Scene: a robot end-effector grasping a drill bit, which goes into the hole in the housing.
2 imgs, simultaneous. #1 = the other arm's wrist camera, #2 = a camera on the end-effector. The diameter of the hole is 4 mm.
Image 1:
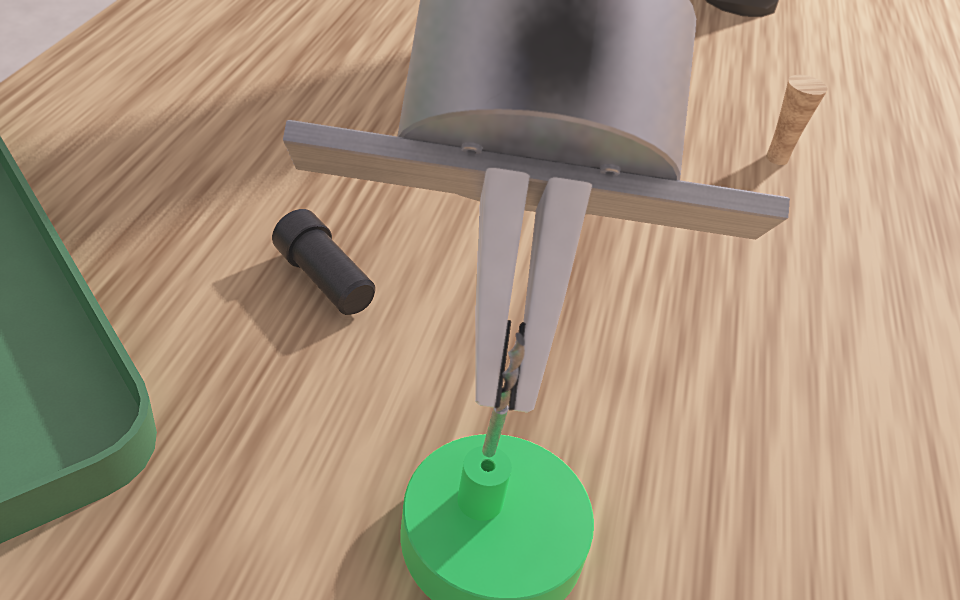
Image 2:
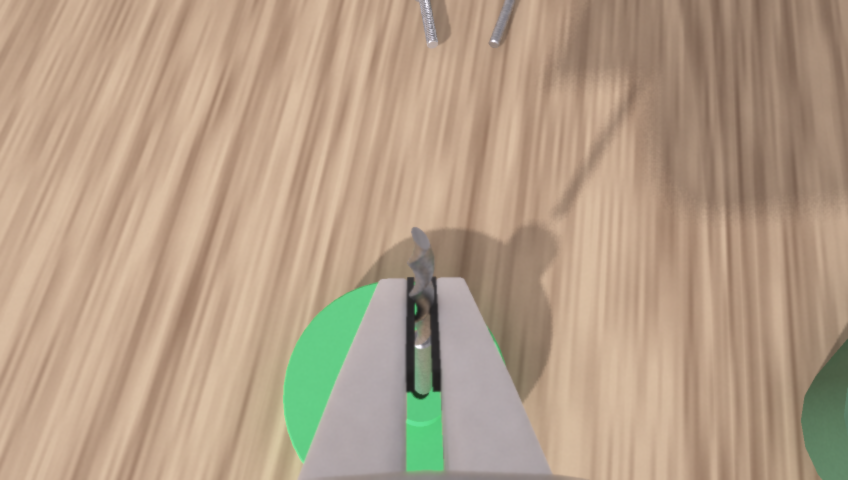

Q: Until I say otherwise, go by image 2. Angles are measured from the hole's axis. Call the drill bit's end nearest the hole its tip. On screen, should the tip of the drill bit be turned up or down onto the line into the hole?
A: up
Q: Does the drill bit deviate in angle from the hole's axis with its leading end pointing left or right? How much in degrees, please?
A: Right, 1 deg
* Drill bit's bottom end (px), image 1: (488, 451)
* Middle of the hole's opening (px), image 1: (487, 465)
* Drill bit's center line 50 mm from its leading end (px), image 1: (514, 358)
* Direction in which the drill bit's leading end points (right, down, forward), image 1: [-0.11, 0.57, 0.81]
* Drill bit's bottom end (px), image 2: (423, 386)
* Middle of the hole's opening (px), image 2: (420, 389)
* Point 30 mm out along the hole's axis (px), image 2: (422, 369)
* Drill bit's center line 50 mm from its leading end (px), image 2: (421, 269)
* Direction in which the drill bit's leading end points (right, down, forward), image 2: [0.01, 0.53, 0.85]
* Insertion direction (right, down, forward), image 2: [-0.01, 0.36, 0.93]
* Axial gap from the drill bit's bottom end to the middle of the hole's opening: 6 mm
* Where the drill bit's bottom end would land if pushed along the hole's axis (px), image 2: (422, 389)
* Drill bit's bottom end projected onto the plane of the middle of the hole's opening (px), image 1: (485, 465)
